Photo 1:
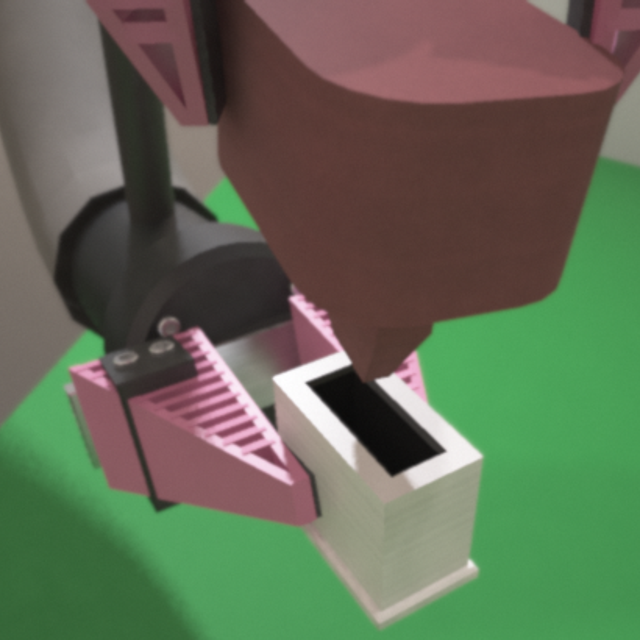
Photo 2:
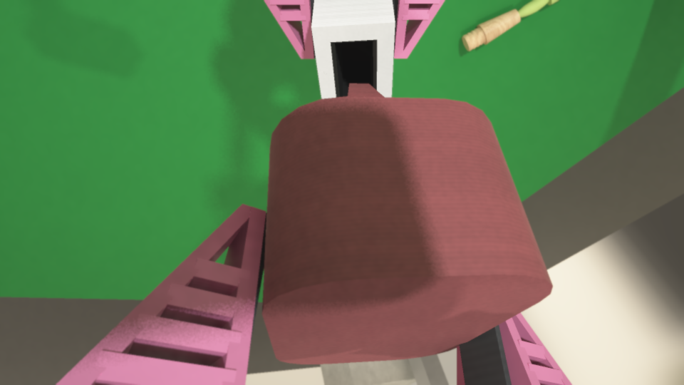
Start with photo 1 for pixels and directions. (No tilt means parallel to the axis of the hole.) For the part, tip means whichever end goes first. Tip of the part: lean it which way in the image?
Right
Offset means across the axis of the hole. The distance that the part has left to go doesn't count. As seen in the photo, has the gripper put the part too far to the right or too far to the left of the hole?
It has put it too far to the left.
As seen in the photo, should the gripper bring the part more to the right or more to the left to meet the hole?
It should bring it more to the right.
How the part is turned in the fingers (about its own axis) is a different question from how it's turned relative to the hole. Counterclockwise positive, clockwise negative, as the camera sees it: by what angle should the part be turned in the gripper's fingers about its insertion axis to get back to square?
-24.6°
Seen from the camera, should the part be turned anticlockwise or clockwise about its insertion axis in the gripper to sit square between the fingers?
Clockwise
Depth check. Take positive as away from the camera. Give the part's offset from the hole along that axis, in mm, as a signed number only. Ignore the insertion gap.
+3.2
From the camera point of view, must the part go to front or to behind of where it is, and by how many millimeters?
To front, 3.2 mm
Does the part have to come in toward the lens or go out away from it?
in
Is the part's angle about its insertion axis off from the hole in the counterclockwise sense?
No.
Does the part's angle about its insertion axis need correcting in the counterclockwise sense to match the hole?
Yes.
